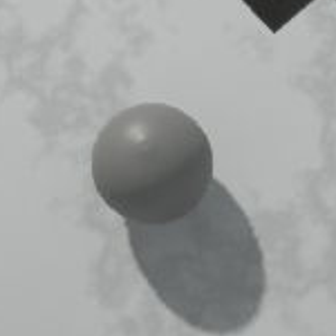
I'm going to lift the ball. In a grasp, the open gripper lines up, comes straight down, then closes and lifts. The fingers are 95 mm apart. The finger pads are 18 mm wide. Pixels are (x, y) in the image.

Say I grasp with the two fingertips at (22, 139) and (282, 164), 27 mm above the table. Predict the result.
It's held firmly, and lifts cleanly.
